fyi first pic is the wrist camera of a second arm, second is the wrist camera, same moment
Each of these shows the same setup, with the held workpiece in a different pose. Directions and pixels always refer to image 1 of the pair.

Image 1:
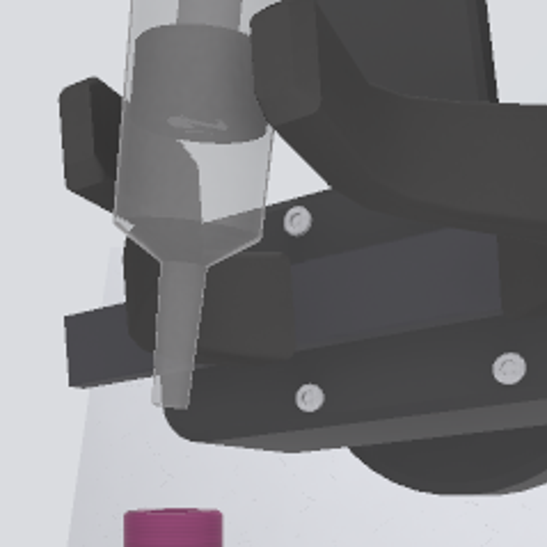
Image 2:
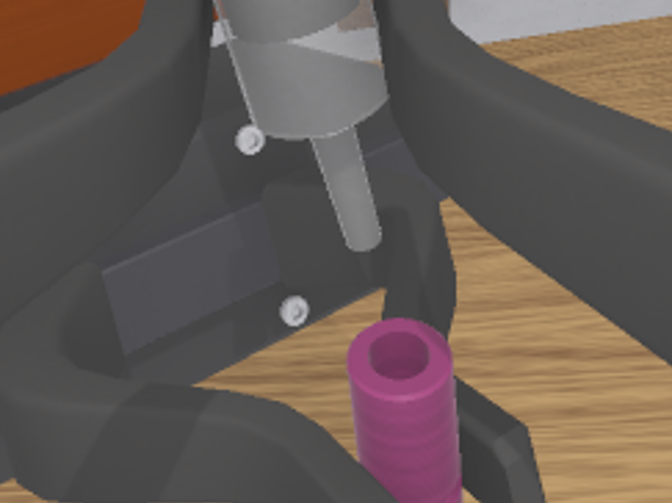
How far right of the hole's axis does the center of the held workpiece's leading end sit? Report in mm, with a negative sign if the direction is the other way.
0

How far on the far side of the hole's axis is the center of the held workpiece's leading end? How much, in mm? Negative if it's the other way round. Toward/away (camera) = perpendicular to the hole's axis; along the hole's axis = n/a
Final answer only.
-5

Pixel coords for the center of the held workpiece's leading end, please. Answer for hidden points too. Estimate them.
(169, 406)

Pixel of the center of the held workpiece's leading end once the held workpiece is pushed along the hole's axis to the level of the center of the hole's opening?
(170, 513)

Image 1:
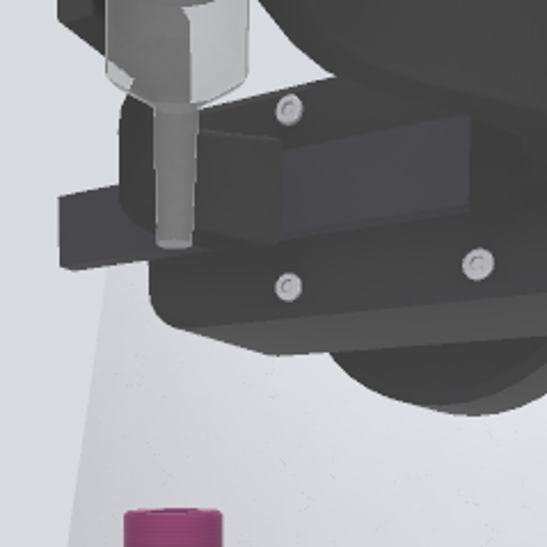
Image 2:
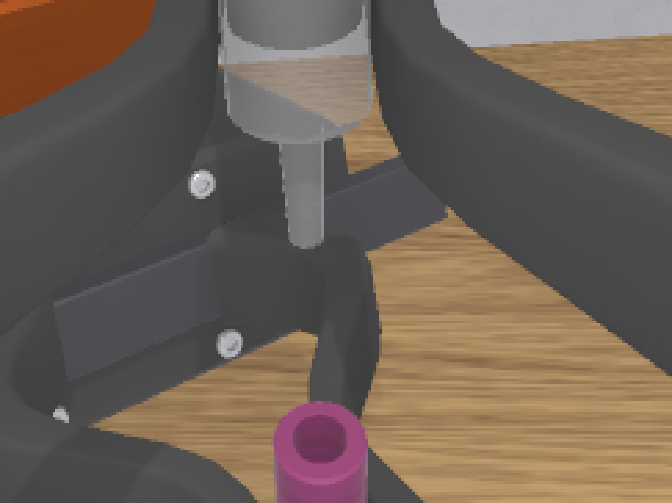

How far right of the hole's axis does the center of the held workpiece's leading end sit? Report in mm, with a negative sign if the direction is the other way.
0

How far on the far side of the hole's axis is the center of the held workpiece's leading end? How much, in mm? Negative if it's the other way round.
-2

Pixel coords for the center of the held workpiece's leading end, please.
(174, 244)

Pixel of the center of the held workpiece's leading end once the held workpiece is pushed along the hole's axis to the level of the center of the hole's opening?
(176, 511)

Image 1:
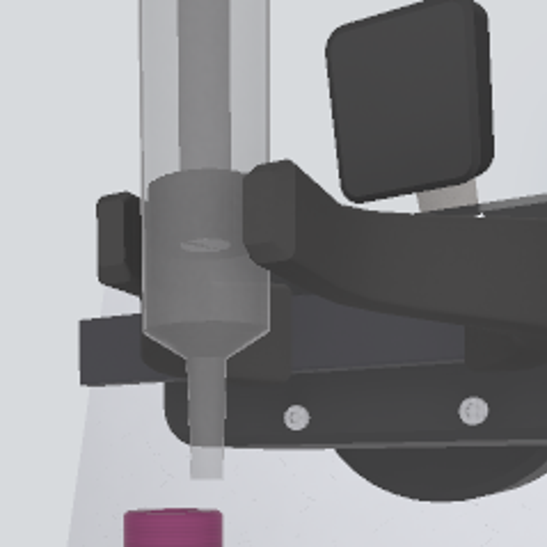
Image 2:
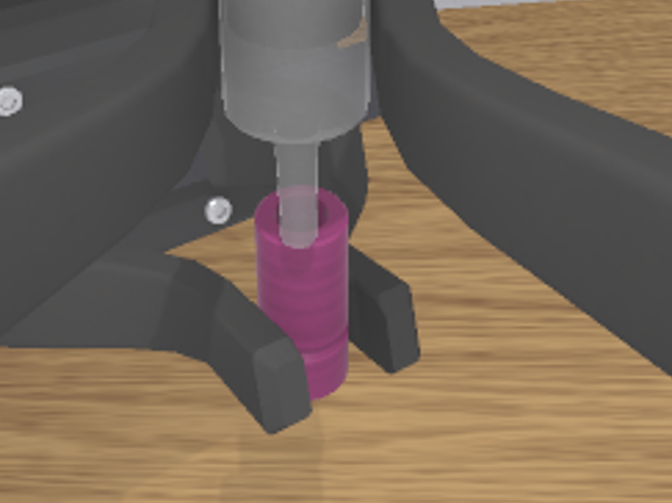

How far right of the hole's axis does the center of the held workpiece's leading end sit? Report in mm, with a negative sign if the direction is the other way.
4

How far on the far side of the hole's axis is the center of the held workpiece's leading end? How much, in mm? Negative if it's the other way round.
6

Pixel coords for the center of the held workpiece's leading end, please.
(207, 479)

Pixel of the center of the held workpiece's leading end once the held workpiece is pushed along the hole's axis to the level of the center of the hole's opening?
(207, 507)
